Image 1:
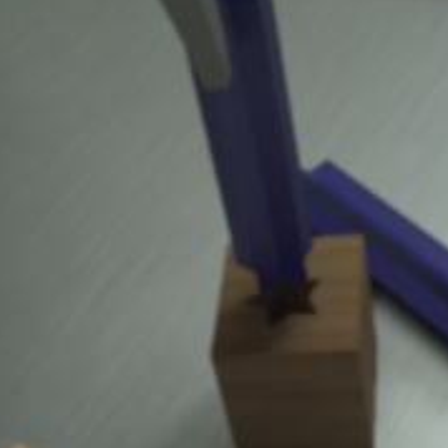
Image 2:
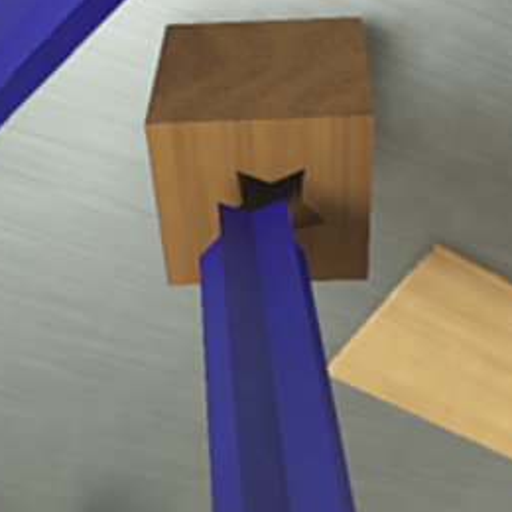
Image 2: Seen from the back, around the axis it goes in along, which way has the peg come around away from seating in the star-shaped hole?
Clockwise
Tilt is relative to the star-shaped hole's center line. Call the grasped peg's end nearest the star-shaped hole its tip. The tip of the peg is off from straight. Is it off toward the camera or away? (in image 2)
away
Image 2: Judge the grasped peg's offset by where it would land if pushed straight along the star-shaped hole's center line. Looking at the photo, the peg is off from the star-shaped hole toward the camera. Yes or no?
No
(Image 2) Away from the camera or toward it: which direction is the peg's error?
Away from the camera.
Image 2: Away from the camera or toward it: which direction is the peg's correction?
Toward the camera.
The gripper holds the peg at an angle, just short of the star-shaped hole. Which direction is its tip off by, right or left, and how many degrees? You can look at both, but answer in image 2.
Left, 6 degrees
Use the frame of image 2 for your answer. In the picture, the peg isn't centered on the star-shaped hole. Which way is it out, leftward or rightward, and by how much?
Leftward, 3.9 mm
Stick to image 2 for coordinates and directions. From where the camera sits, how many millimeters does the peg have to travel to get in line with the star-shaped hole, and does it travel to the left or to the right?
3.9 mm, to the right
